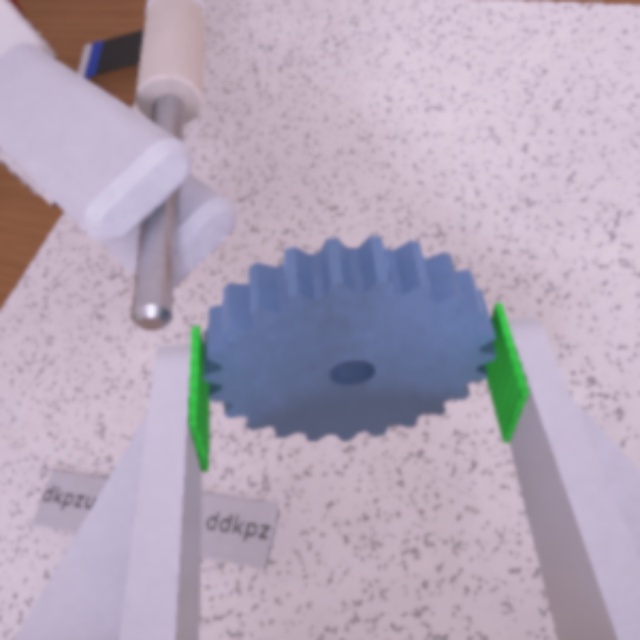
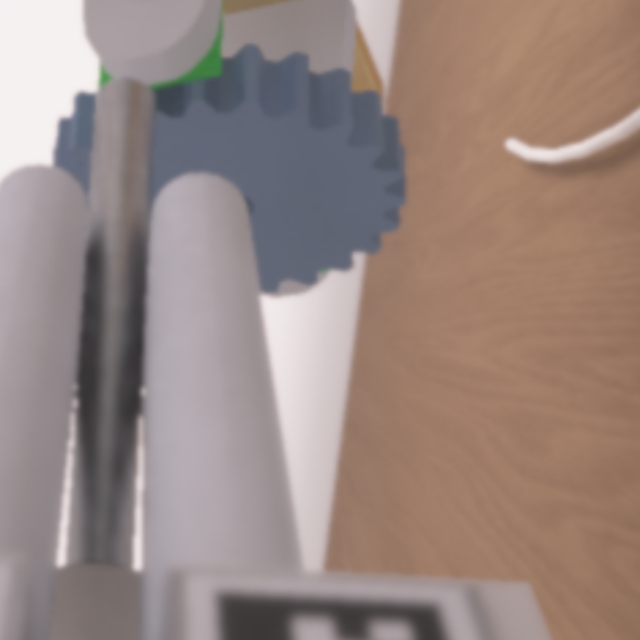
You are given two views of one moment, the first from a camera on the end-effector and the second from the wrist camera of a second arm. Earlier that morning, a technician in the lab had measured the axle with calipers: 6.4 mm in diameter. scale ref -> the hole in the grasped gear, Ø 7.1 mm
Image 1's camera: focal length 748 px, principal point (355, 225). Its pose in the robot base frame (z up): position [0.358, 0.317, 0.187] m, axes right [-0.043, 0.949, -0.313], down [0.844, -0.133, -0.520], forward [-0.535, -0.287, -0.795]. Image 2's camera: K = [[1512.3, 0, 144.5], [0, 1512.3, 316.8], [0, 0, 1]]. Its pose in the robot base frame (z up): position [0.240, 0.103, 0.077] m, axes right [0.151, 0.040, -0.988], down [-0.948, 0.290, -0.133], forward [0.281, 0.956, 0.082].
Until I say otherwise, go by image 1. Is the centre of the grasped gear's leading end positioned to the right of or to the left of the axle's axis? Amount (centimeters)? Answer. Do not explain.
right, 3.05 cm
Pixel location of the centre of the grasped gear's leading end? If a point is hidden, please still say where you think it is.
(346, 328)
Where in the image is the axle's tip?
(151, 324)
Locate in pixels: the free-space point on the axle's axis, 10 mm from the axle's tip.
(146, 379)
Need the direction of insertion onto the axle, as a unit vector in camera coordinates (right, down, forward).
[-0.12, -0.73, 0.67]
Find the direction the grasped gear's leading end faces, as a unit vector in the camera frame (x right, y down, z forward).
[-0.12, -0.73, 0.67]
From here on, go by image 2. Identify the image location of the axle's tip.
(126, 88)
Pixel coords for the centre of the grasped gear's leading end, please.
(226, 207)
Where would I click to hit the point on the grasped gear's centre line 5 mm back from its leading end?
(226, 174)
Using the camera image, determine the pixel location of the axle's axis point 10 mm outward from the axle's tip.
(130, 15)
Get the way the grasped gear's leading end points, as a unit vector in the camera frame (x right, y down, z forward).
[-0.04, 0.88, -0.48]
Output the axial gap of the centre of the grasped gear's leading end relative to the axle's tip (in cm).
0.33 cm
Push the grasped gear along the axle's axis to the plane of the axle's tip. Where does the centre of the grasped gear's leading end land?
(225, 230)
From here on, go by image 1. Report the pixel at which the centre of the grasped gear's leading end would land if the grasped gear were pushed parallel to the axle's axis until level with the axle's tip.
(344, 312)
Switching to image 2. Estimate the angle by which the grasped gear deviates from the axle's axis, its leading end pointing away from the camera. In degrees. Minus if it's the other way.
0
